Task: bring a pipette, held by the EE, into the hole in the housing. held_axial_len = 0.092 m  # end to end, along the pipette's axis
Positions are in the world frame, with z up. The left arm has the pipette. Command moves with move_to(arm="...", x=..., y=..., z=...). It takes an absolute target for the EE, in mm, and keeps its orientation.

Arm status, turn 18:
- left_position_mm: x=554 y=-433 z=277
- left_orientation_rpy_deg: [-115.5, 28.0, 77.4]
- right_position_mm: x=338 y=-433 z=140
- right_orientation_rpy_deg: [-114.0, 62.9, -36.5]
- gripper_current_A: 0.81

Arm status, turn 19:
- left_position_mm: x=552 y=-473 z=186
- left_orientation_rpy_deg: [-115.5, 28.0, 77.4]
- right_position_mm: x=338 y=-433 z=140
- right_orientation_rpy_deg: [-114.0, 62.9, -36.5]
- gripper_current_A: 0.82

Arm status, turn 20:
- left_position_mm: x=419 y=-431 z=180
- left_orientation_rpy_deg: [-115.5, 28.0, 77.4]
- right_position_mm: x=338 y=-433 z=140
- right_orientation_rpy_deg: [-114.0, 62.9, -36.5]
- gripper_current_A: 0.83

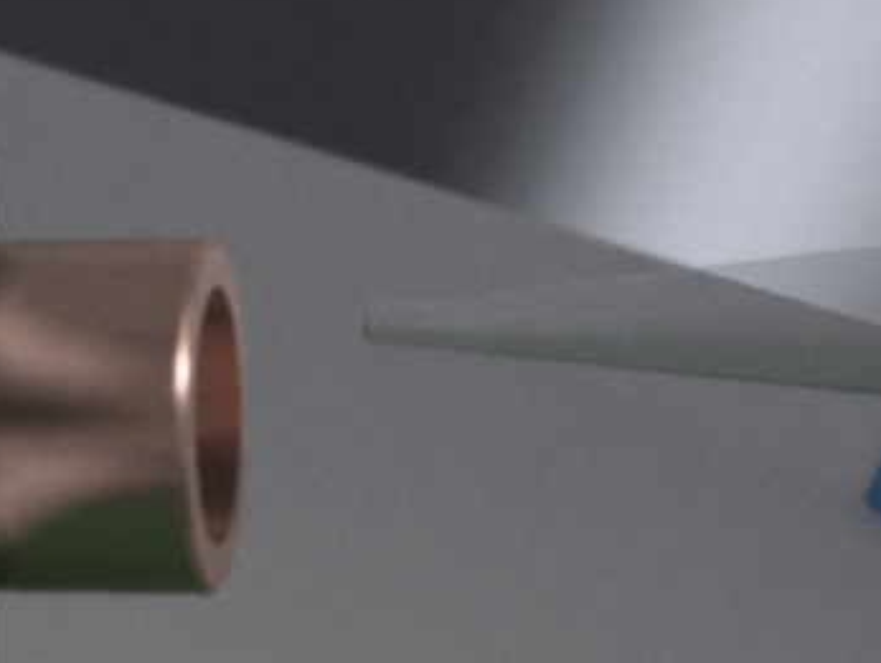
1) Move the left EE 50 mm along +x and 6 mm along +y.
move_to(arm="left", x=469, y=-425, z=180)

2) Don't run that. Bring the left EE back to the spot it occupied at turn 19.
move_to(arm="left", x=552, y=-473, z=186)
